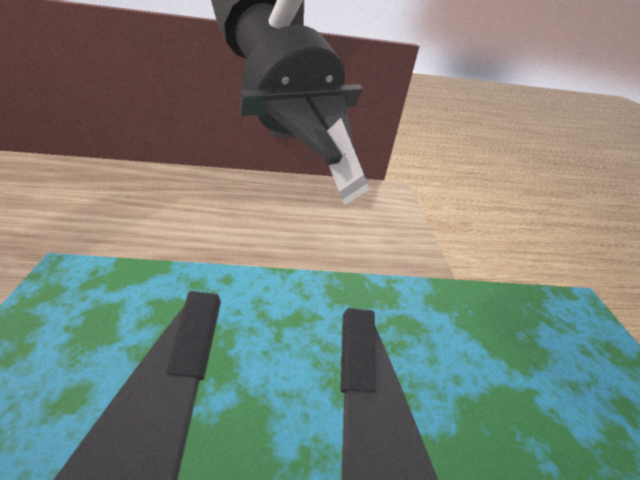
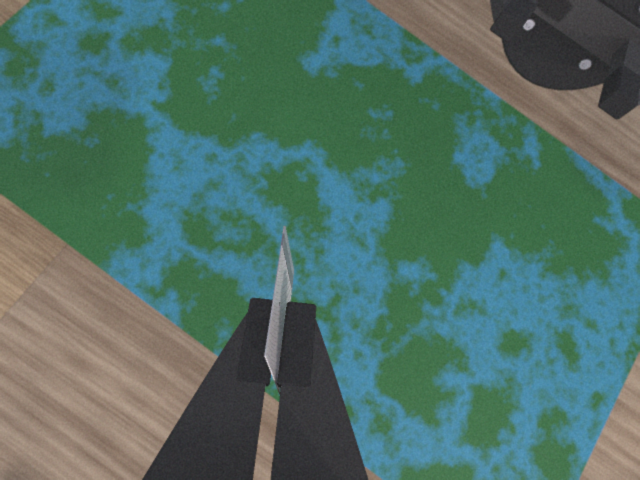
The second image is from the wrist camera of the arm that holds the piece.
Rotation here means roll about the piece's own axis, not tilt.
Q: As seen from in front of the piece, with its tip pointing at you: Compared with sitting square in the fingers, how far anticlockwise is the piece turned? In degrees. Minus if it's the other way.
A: -13
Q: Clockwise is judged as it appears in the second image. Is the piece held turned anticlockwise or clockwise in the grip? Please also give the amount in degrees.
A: 13° anticlockwise
